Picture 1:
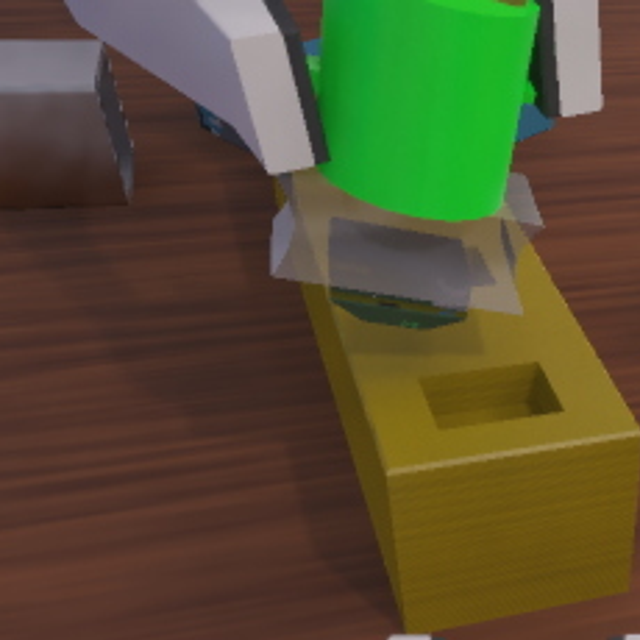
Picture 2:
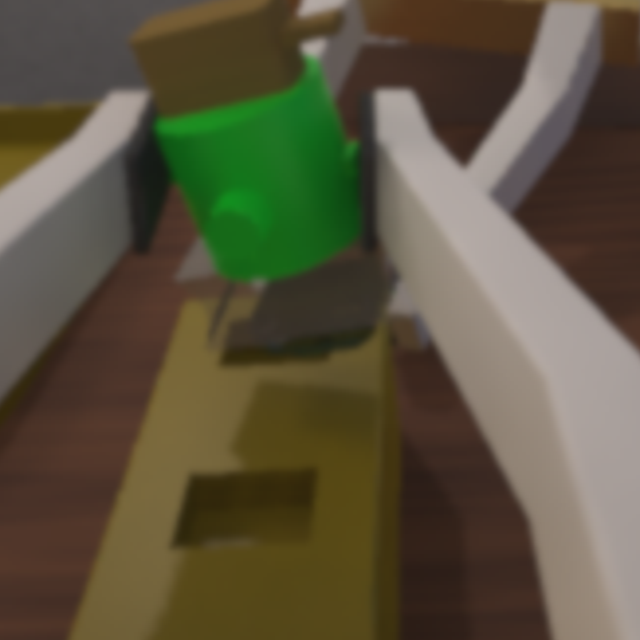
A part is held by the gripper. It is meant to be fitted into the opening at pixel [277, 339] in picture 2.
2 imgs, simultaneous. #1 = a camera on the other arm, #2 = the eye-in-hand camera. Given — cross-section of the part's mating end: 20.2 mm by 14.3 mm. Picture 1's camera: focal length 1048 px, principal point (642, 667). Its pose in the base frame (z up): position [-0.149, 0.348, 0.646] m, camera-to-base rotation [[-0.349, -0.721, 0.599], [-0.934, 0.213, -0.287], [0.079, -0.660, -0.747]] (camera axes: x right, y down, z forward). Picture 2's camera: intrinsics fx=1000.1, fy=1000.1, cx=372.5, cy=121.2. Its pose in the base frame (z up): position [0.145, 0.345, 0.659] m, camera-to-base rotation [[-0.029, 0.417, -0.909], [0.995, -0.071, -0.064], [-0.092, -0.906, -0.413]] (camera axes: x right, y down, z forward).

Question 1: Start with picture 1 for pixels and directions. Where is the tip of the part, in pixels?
(392, 314)
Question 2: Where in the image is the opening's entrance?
(490, 394)
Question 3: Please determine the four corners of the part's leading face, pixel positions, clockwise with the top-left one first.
(360, 298), (421, 308), (425, 330), (362, 321)
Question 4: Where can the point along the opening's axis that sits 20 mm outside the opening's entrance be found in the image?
(486, 278)
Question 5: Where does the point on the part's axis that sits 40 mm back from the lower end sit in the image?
(428, 41)
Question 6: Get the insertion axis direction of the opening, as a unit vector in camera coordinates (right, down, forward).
[-0.08, 0.66, 0.75]
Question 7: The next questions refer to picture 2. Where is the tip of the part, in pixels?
(334, 339)
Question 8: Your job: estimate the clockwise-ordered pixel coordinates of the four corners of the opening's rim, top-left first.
(230, 319), (334, 313), (329, 361), (217, 368)
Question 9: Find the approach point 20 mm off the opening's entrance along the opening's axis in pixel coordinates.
(263, 248)
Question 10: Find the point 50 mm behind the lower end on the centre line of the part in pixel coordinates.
(230, 79)
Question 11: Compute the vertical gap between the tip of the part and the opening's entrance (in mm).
9 mm
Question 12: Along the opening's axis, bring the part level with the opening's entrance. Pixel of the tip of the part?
(339, 380)
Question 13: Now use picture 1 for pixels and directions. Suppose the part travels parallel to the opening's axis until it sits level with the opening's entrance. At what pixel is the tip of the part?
(397, 361)
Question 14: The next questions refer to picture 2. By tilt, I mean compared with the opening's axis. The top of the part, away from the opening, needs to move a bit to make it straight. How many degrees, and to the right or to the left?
11.9° to the right
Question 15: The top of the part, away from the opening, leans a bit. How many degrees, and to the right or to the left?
11.9° to the left
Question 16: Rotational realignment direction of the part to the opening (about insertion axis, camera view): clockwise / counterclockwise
counterclockwise
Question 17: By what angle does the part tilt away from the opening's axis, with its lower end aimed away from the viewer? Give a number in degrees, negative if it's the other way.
-2.8
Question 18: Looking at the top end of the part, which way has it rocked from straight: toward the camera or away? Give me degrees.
Away from the camera, 2.8°
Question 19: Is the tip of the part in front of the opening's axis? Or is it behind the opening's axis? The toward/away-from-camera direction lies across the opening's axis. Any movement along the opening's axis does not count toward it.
In front
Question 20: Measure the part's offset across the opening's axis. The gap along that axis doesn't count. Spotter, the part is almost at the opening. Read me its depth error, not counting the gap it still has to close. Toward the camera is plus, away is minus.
+15 mm
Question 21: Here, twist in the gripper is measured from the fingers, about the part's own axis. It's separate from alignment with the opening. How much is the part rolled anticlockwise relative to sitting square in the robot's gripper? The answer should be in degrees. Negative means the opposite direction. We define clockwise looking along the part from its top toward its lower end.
-10.9
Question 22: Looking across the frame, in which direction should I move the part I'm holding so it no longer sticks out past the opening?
To the left.
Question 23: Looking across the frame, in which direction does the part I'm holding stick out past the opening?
To the right.
